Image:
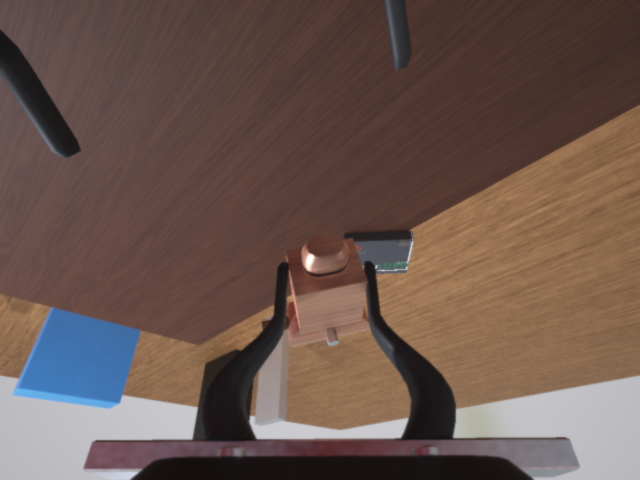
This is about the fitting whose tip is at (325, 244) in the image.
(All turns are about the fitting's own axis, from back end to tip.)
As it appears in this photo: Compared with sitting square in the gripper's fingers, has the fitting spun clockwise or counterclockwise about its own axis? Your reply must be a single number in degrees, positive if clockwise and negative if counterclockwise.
-13
